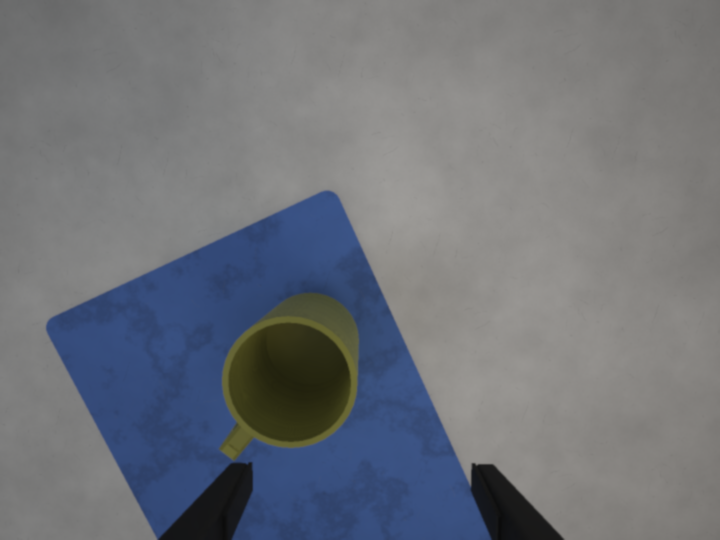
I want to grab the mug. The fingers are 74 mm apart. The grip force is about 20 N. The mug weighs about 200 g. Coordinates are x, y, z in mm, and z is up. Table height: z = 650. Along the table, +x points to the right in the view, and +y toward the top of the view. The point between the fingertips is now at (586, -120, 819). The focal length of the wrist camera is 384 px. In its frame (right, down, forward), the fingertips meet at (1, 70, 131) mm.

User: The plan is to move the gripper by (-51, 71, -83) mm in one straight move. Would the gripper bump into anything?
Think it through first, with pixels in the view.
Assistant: Path of the gripper's tip: (361, 476) to (267, 255)
Height above the table: 169 mm to 85 mm
Nothing is in the way.
Answer: No.
